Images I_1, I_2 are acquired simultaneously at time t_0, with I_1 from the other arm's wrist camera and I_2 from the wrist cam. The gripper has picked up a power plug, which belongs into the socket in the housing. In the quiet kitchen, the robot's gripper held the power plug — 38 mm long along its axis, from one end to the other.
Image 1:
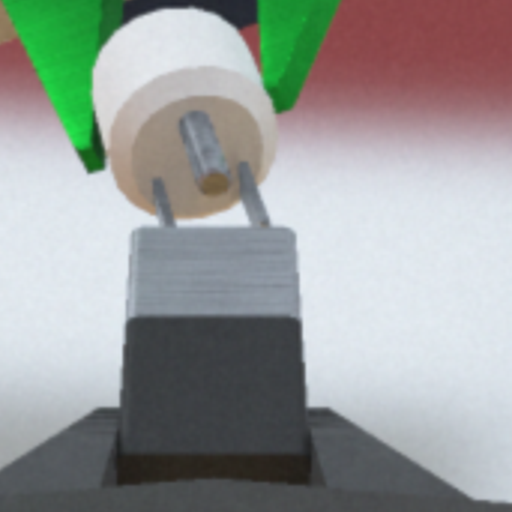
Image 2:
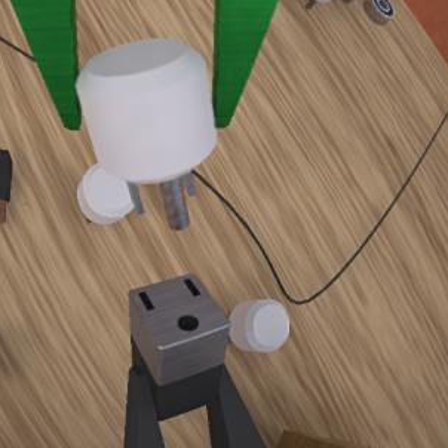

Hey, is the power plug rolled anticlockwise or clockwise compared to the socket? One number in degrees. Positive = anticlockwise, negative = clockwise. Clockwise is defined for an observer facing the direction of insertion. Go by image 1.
-5
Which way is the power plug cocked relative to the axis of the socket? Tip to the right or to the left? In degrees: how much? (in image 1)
12° right
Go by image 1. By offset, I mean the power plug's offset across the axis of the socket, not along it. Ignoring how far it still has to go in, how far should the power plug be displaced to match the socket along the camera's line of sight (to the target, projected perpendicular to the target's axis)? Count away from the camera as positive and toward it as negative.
-7.4 mm
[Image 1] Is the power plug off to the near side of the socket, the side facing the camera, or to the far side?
far
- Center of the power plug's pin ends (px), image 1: (219, 219)
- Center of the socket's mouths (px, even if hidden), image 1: (213, 295)
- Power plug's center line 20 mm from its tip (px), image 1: (191, 138)
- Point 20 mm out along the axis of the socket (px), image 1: (213, 196)
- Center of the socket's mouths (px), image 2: (177, 307)
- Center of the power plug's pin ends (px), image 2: (170, 210)
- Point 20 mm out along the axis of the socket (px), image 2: (180, 246)
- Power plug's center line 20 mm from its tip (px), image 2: (153, 135)
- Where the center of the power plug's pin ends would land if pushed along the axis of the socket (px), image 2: (168, 287)
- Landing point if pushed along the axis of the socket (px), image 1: (219, 341)
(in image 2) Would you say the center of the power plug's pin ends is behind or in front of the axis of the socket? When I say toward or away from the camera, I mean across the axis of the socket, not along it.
Behind
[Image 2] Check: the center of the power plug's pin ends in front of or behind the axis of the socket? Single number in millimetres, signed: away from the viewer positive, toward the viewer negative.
+7.0
